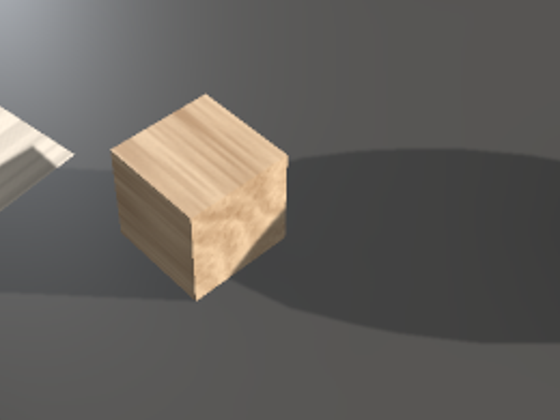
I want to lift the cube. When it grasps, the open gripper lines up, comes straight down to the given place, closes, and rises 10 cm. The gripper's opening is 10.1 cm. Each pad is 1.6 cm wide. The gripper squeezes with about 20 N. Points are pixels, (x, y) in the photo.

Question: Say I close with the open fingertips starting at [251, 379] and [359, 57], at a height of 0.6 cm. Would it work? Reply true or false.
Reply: false
